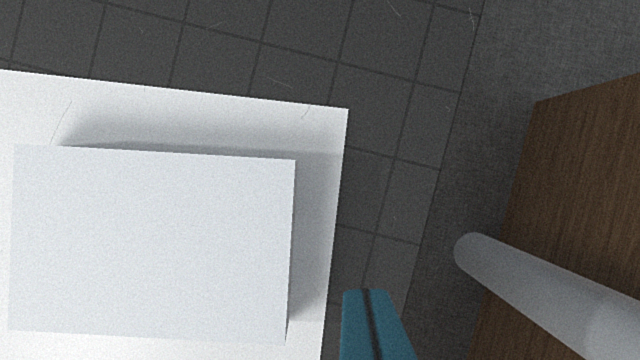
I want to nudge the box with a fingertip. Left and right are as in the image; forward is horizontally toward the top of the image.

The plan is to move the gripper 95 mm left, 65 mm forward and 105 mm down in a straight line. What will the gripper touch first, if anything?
Nothing
